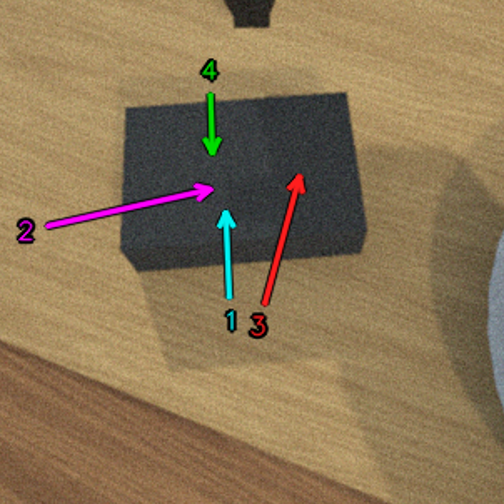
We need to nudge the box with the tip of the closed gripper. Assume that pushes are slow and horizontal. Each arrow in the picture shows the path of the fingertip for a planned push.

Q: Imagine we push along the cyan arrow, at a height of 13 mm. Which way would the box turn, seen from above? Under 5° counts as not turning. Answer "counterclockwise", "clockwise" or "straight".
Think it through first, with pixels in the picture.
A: The push goes from (229, 297) to (225, 212).
In the picture, it goes mostly up.
The center of mass is at (243, 180).
The push's line passes left of the center of mass.
Pushing up, left of the center of mass, turns it clockwise.
Answer: clockwise
